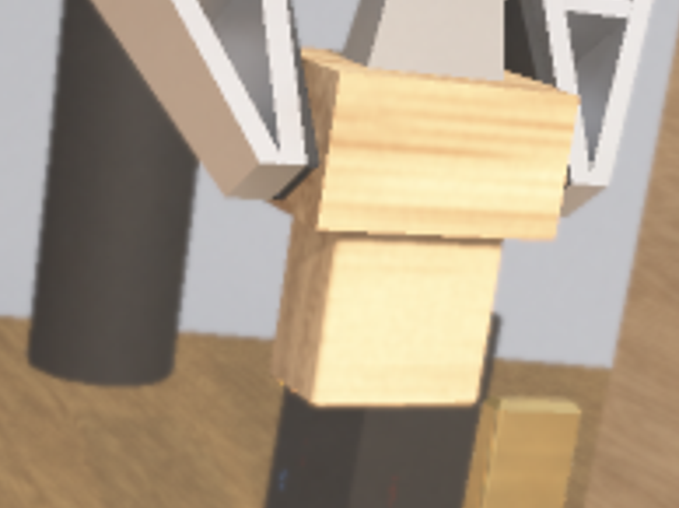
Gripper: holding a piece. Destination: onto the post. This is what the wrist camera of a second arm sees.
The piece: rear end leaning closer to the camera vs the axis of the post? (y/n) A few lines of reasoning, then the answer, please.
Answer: If it were straight, the piece would be seen about 78° from end-on
It's seen about 74° from end-on
Its rear end leans 78 - 74 = 4° closer to the camera, so its leading end points farther from the camera
Final answer: Yes
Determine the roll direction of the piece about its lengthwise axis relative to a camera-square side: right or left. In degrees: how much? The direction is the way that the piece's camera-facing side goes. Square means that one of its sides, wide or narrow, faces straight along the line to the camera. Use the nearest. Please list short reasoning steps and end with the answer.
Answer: Across its leading end, its midline runs from (289, 391) to (452, 390)
Square to the camera, that would run from (280, 376) to (465, 404)
So it's rolled about 31° right
Final answer: 31° right
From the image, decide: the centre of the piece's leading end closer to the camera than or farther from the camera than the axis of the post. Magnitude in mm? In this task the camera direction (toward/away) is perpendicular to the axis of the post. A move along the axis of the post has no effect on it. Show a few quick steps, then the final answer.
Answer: Leading end at (373, 390), post at (534, 399)
Gap along the axis ≈ 2.5 mm
Pushed straight on, it lands at (366, 425)
Its miss has a component of 55.7 px closer to the camera
Scale that way ≈ 2.93 px/mm
Offset = 55.7 / 2.93 = 19.0 mm
Final answer: 19.0 mm closer
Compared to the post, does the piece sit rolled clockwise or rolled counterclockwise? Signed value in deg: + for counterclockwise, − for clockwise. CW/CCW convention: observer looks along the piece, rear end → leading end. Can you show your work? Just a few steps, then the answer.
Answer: Across its leading end, its midline runs from (289, 391) to (452, 390)
Matched to the post, that would run from (289, 391) to (452, 389)
So it's rolled about 0°
Final answer: 0
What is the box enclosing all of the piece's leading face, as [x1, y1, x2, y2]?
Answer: [266, 374, 478, 408]
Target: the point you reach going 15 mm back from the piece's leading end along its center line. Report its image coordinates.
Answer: (406, 174)
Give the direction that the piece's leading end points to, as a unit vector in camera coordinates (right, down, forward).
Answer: [-0.17, 0.96, 0.21]
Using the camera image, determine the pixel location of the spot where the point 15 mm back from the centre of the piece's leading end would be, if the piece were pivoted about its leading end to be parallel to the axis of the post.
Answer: (411, 173)
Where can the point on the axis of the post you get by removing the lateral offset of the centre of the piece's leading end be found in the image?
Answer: (540, 368)
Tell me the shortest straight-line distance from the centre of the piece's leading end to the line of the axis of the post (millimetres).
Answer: 22.3
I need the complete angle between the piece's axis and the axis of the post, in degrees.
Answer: 4
